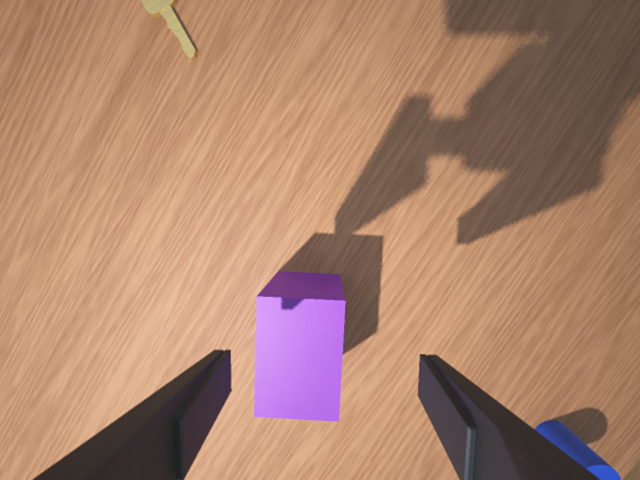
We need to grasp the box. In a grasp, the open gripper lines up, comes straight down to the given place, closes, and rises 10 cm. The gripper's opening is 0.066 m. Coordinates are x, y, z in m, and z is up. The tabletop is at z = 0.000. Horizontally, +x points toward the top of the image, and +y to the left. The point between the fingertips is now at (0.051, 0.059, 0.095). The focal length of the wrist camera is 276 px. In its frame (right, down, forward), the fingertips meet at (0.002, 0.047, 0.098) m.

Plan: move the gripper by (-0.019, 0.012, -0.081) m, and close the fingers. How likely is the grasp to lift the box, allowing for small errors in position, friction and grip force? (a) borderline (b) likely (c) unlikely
b

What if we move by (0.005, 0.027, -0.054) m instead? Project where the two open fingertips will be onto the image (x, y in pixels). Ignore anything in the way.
(216, 304) and (336, 307)

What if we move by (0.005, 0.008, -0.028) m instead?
(235, 324) and (381, 327)
